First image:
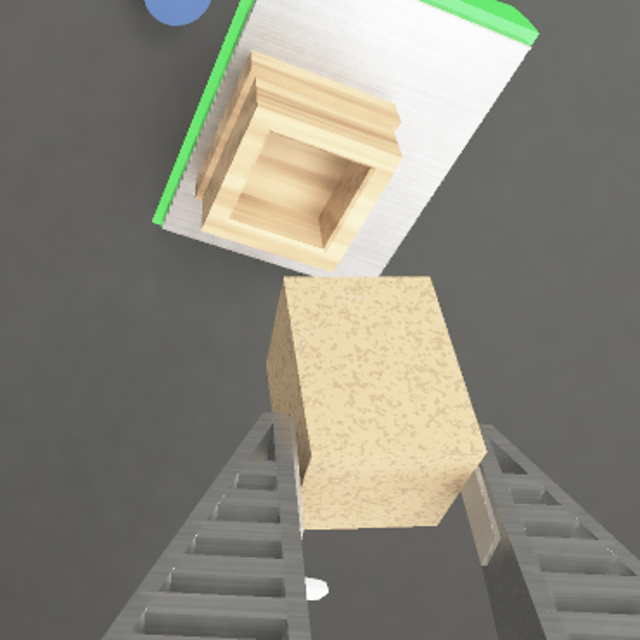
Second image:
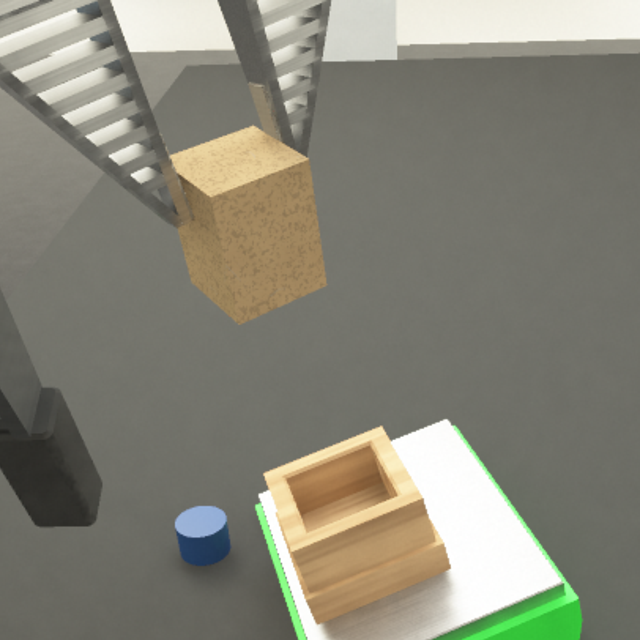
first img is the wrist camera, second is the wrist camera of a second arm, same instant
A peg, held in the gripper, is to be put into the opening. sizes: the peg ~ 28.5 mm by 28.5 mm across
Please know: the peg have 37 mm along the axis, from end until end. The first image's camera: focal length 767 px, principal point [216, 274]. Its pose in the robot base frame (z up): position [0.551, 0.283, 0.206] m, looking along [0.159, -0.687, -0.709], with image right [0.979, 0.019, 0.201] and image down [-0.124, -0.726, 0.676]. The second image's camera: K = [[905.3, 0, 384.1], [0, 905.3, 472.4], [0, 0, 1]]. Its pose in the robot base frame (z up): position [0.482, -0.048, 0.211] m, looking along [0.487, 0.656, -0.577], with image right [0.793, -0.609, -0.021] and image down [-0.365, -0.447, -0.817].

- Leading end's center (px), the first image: [343, 322]
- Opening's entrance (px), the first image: [298, 195]
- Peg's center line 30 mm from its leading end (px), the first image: [371, 455]
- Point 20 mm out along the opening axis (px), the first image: [303, 237]
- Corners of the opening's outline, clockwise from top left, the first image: [270, 133], [371, 169], [323, 251], [228, 220]
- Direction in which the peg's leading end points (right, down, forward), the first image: [-0.06, -0.75, 0.66]
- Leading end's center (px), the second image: [258, 283]
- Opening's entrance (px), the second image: [339, 484]
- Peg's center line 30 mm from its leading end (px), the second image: [238, 186]
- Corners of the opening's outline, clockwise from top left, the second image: [284, 476], [369, 442], [398, 493], [306, 531]
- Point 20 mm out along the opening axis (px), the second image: [321, 436]
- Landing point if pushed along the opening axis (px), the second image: [325, 463]
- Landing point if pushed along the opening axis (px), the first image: [315, 155]
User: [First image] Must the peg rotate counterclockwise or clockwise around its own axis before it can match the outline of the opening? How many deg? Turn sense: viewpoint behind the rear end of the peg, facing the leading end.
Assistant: Clockwise, 17.2 deg
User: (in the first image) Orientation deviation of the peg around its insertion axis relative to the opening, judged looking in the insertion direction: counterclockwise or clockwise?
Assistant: counterclockwise
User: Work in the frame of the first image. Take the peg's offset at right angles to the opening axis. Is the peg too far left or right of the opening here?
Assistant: right
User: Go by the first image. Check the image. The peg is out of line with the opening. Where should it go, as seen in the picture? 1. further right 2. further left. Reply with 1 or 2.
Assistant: 2
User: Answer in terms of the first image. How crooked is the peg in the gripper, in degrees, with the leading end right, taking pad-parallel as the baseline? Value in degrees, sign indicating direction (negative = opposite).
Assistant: -5.0
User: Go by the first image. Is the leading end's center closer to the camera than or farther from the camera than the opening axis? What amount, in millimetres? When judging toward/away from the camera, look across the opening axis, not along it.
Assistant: Closer, 12.3 mm
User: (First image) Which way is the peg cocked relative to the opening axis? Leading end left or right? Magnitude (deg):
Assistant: Left, 2.5 deg
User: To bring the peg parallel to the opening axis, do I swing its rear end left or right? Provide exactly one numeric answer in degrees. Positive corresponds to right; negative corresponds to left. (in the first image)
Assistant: -2.5
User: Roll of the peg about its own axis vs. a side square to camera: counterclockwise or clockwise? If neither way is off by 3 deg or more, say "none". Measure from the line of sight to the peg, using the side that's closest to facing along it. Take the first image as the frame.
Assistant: Clockwise
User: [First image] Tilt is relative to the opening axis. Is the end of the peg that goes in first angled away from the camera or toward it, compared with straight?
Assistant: toward
